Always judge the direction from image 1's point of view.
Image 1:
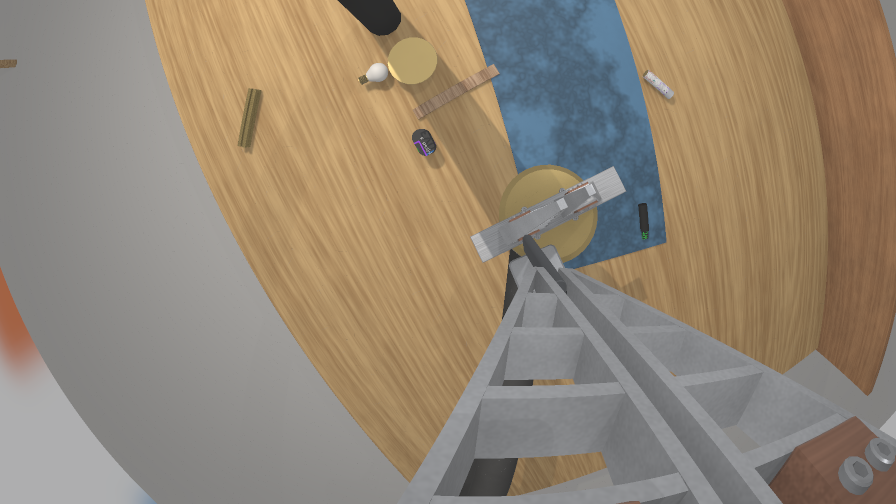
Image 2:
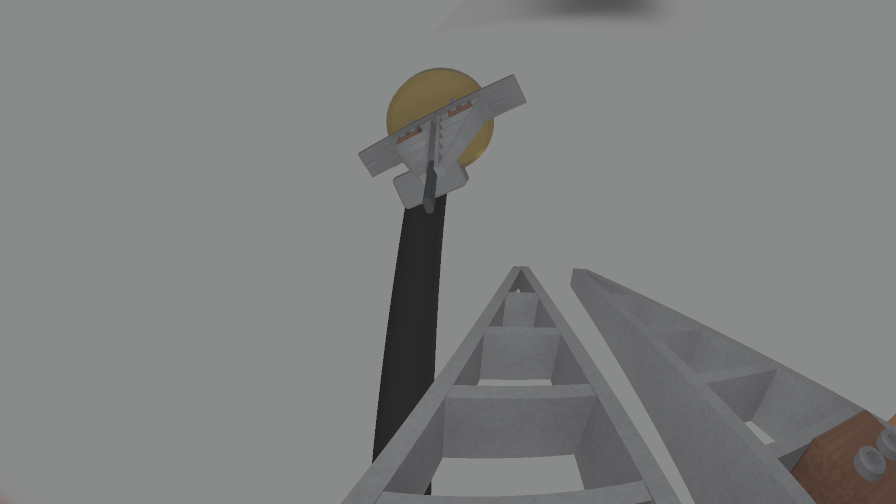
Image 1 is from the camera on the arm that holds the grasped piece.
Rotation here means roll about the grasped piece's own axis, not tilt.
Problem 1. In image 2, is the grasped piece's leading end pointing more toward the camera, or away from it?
toward
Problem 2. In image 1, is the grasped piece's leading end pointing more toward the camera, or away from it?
away
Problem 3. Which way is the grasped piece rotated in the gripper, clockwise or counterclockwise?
counterclockwise
